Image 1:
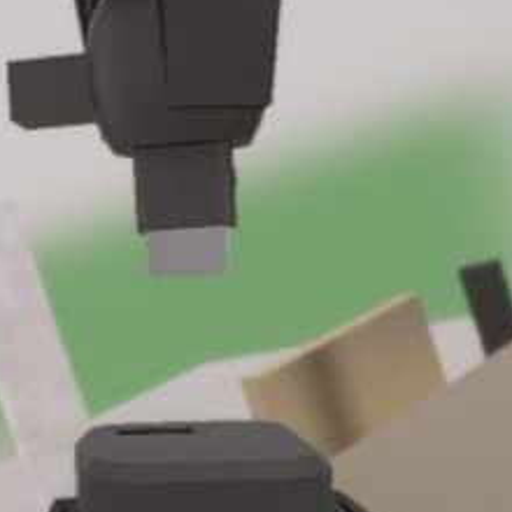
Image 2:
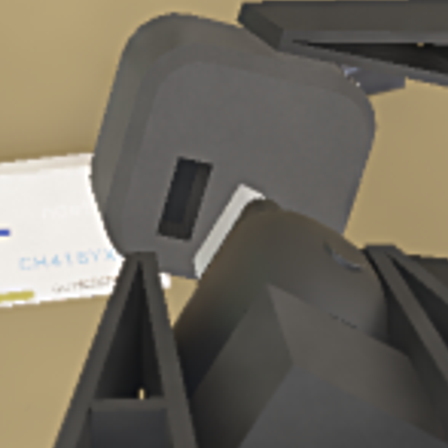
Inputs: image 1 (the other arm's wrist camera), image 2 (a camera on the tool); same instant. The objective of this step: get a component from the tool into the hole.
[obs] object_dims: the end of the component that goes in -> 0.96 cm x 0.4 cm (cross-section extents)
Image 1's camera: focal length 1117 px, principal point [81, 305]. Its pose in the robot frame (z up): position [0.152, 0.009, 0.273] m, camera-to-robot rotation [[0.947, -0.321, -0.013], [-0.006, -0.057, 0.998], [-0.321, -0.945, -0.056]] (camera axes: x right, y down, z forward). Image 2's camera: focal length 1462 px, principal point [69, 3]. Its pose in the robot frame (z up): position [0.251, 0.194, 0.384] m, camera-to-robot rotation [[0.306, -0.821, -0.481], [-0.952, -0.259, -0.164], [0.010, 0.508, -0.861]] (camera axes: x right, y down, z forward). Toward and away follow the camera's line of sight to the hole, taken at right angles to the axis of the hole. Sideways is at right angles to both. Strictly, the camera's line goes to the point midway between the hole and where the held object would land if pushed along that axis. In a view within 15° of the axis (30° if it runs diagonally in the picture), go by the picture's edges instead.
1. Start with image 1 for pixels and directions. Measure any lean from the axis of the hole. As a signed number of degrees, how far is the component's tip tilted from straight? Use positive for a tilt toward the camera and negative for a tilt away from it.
+5°

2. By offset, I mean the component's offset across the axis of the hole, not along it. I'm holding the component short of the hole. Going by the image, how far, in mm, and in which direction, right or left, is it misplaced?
4 mm, right

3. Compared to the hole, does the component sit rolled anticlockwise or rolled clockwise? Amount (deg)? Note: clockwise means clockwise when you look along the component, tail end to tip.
clockwise, 14°

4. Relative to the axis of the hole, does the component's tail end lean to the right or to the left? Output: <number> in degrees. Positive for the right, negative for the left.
-3

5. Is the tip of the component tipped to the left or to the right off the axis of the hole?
right

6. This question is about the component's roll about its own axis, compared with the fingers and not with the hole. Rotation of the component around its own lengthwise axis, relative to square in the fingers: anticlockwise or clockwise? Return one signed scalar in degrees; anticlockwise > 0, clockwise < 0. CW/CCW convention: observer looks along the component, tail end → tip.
-31
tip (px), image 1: [189, 274]
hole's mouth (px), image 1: [156, 431]
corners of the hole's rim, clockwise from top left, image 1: [115, 429], [193, 427], [197, 433], [117, 435]
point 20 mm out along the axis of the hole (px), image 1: [153, 271]
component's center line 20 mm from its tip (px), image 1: [179, 113]
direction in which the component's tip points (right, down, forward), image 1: [0.06, 1.00, -0.02]
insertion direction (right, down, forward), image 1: [0.02, 1.00, 0.06]
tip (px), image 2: [233, 229]
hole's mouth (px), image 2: [184, 199]
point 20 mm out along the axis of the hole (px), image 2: [220, 270]
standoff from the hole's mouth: 19 mm
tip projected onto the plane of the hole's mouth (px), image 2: [197, 164]
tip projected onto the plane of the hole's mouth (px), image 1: [192, 430]
